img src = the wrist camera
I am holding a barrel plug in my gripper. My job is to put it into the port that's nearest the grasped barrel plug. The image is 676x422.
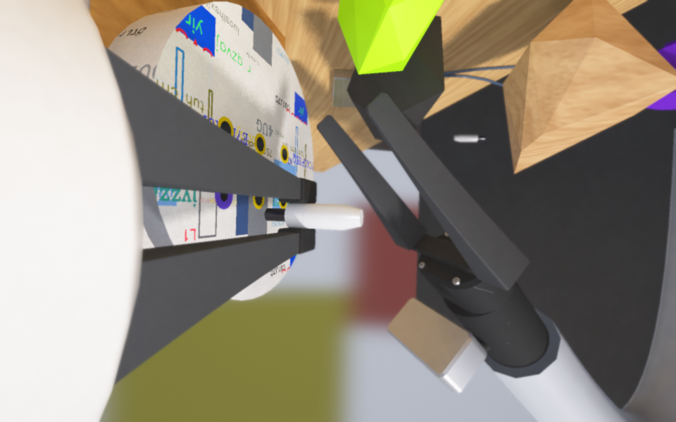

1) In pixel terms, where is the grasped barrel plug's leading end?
[266, 214]

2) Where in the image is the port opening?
[258, 198]

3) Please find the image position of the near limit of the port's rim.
[254, 198]

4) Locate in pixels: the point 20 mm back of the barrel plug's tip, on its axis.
[310, 216]

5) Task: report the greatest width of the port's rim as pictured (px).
14

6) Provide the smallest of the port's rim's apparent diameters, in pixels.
8

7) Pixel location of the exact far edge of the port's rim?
[262, 198]

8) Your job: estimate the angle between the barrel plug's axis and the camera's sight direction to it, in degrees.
60

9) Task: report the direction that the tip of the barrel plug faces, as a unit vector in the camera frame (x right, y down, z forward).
[-0.96, -0.03, 0.28]

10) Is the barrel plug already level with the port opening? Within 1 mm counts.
No

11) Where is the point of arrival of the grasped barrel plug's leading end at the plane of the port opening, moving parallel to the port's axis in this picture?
[258, 214]

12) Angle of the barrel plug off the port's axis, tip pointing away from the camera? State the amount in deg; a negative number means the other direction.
0
